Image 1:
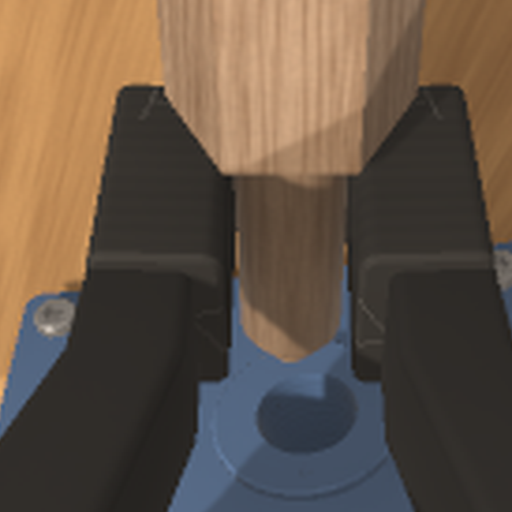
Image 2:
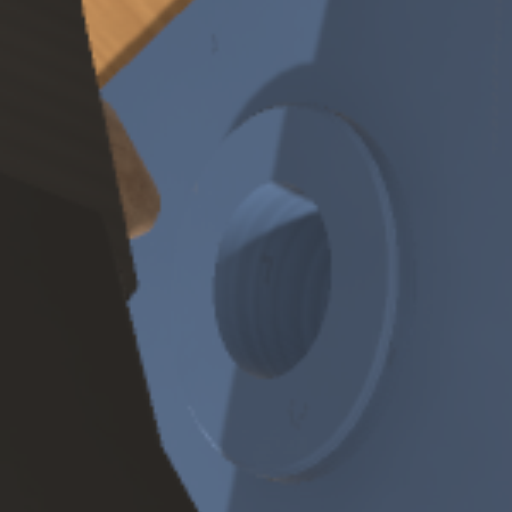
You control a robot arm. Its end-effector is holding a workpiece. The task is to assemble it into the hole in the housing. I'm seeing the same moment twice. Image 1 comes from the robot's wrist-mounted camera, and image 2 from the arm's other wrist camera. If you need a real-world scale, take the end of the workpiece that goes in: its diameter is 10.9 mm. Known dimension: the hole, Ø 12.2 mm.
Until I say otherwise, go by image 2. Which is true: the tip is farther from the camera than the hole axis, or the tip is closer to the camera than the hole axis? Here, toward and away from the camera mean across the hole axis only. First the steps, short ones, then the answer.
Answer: Image 2: tip at (140, 206), hole at (269, 277)
Image 1: tip at (290, 350), hole at (306, 412)
Let g be the gap along the axis, d the offset away from image 2's camera, and s the offset downward in image 2
s ≈ -1.7 mm
In image 2 it looks 8.6 mm out along the axis: 0.8 g + 0.59 d + 0.01 s = 8.6
In image 1 it looks 0.3 mm across the axis (right is positive): -0.65 d - 0.76 s = 0.3
Solving: g = 9.6 mm, d = 1.5 mm
So: Farther
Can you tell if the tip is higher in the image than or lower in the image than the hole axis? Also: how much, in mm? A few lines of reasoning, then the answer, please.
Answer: Tip at (140, 206), hole at (269, 277)
Gap along the axis ≈ 9.5 mm
Pushed straight in, it lands at (260, 246)
Its miss has a component of 27.0 px up in the image
Scale that way ≈ 15.95 px/mm
Offset = 27.0 / 15.95 = 1.7 mm
So: Higher, 1.7 mm
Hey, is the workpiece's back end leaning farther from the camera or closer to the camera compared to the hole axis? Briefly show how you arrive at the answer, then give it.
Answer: If it were straight, the workpiece would be seen about 58° from end-on
It's seen about 48° from end-on
Its back end leans 58 - 48 = 10° closer to the camera, so its tip points farther from the camera
So: Closer
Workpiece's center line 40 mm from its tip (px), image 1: (290, 89)
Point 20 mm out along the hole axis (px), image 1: (275, 306)
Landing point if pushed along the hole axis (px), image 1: (304, 397)
